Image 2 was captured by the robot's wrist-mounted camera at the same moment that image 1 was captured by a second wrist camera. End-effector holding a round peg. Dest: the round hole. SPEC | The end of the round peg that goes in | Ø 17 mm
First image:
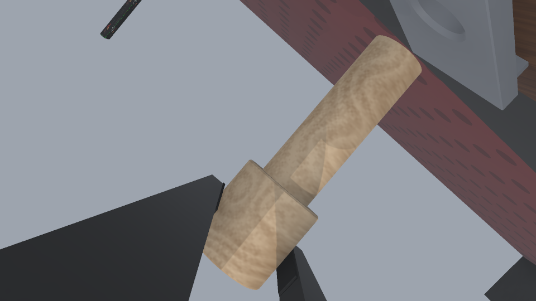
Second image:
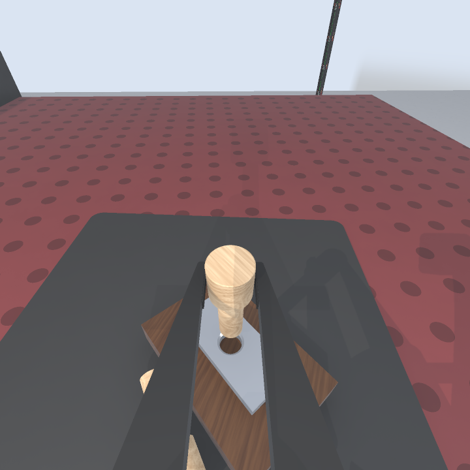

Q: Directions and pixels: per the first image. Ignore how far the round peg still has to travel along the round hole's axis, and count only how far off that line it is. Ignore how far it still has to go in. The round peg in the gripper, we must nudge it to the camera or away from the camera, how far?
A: To the camera, 4.5 mm.

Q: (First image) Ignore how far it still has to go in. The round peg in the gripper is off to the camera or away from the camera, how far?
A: Away from the camera, 4.5 mm.

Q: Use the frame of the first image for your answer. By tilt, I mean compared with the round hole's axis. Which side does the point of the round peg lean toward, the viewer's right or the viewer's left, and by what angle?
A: The viewer's left, 2°

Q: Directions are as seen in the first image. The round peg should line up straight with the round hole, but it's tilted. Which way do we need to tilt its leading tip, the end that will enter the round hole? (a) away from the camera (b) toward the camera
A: b

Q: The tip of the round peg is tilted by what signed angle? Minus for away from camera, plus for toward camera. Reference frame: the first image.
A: -7°
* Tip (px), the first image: (397, 55)
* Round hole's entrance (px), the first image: (436, 17)
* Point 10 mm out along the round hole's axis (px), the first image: (412, 44)
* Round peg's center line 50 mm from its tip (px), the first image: (287, 184)
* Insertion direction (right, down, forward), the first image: [0.66, -0.74, -0.11]
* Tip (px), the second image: (230, 326)
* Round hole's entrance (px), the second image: (230, 341)
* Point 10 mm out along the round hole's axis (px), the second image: (230, 335)
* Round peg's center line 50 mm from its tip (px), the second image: (230, 292)
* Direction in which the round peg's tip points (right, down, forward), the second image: [-0.01, 0.67, 0.75]
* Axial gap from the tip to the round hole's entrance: 13.9 mm
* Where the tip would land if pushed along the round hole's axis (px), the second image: (230, 336)
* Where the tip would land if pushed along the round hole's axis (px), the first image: (430, 19)
